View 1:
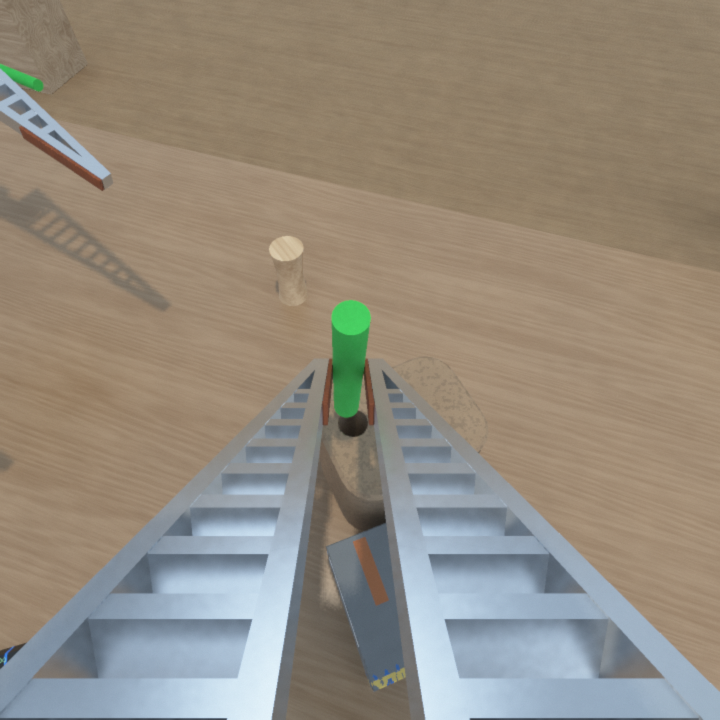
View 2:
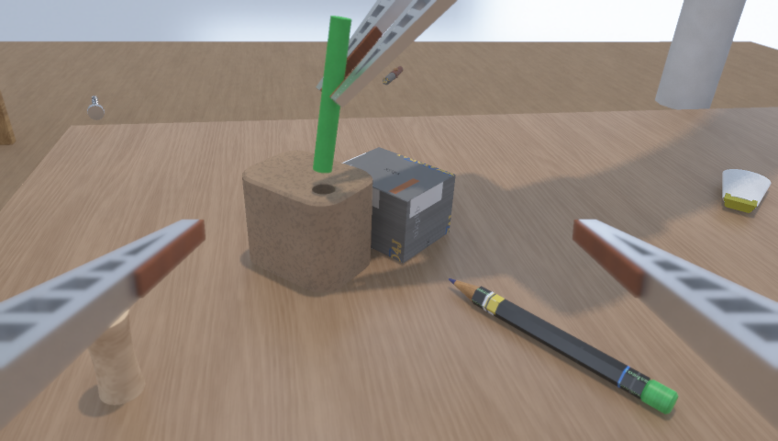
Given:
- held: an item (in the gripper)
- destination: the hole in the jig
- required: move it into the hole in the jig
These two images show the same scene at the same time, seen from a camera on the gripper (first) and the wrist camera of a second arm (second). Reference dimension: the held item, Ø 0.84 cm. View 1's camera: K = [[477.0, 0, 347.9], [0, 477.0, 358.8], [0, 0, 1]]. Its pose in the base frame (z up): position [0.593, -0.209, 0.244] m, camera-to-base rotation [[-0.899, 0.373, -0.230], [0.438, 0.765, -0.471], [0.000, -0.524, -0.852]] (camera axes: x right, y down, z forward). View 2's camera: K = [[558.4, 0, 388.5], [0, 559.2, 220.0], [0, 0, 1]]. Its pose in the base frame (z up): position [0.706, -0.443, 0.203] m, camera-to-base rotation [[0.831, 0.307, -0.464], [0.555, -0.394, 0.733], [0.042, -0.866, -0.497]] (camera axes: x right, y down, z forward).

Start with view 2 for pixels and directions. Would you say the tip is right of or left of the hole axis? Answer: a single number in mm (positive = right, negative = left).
-0.5
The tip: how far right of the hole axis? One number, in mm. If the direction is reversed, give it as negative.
-0.5
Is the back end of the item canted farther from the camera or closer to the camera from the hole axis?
Farther
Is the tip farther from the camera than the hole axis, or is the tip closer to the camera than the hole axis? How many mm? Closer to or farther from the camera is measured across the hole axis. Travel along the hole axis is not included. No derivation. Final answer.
Closer, 2.7 mm
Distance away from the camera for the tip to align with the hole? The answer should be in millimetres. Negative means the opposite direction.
2.7
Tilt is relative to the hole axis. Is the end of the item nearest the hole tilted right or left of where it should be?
left
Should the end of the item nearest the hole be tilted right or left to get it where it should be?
right
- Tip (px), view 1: (346, 405)
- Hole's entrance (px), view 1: (353, 422)
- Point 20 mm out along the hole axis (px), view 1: (353, 396)
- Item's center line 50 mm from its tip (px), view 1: (349, 342)
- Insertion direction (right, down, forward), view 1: [0.00, 0.52, 0.85]
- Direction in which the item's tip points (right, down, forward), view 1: [-0.02, 0.39, 0.92]
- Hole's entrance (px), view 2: (323, 188)
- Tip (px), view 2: (322, 169)
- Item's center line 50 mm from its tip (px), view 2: (336, 52)
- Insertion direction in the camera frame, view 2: [-0.04, 0.87, 0.50]
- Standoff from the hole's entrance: 10.5 mm
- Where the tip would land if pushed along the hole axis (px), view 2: (322, 191)
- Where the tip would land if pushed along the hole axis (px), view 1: (346, 418)
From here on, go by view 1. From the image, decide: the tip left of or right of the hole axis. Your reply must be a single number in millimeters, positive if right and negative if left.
-2.3
